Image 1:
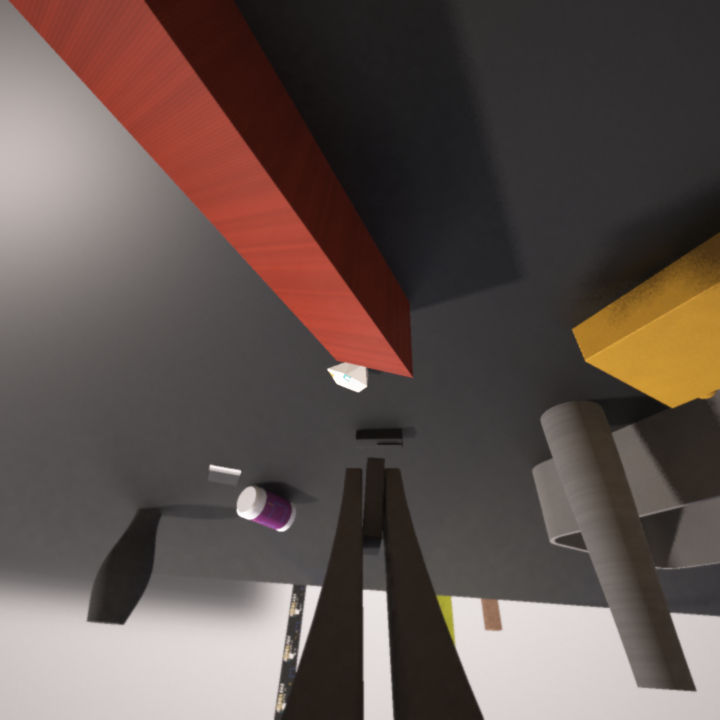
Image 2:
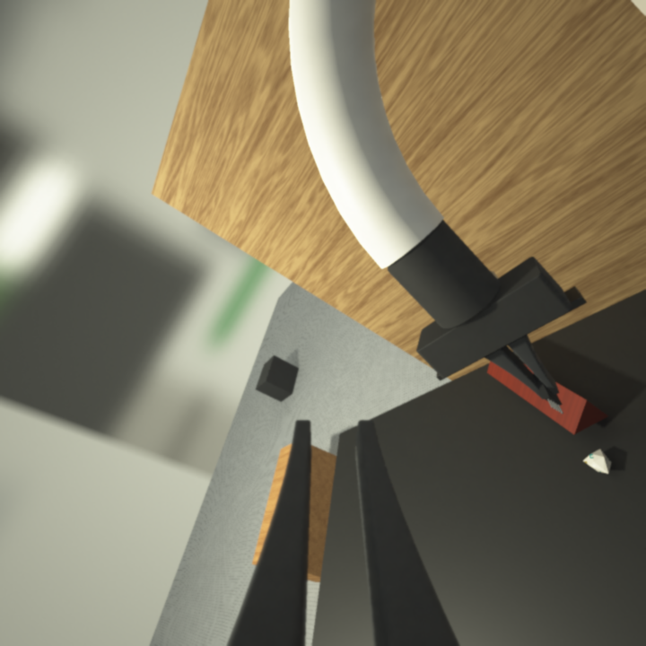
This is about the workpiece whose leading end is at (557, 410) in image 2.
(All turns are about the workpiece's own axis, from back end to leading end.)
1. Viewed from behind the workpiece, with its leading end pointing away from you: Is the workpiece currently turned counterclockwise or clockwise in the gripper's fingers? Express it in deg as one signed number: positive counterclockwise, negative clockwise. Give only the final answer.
-4
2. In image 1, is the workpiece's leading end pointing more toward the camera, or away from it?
Away
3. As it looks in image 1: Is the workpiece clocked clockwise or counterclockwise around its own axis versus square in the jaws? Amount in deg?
Clockwise, 4°
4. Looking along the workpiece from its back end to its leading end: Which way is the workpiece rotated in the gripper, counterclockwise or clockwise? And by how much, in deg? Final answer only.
Clockwise, 4°
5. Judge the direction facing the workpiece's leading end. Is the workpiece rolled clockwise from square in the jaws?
No
